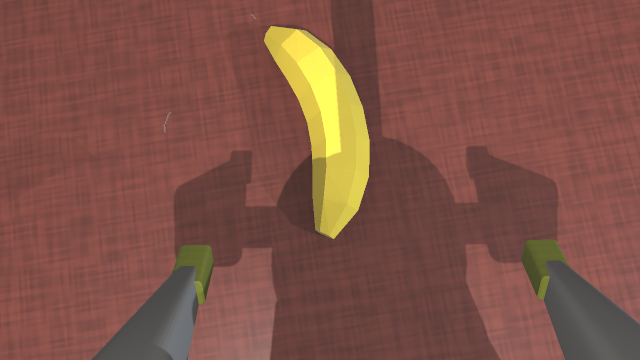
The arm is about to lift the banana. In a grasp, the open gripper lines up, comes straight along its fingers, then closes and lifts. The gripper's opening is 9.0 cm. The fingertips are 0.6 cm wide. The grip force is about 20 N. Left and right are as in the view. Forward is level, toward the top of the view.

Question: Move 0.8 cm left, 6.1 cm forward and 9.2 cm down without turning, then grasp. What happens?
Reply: It's held firmly, and lifts cleanly.

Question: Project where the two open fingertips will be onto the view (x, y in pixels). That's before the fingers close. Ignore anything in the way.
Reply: (241, 138) and (433, 135)

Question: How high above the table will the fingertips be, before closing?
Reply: 1.1 cm

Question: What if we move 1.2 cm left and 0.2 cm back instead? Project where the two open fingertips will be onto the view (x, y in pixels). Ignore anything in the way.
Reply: (173, 260) and (482, 255)

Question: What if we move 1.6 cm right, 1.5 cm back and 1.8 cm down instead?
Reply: (273, 307) and (559, 303)

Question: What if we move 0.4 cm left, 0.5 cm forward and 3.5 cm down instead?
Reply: (223, 248) and (479, 245)

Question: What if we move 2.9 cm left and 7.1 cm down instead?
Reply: (178, 267) and (395, 263)

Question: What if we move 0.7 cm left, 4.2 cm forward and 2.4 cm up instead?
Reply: (172, 90) and (511, 83)

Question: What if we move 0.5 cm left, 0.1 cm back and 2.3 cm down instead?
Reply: (212, 263) and (484, 259)

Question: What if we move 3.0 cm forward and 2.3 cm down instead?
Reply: (229, 171) and (494, 166)
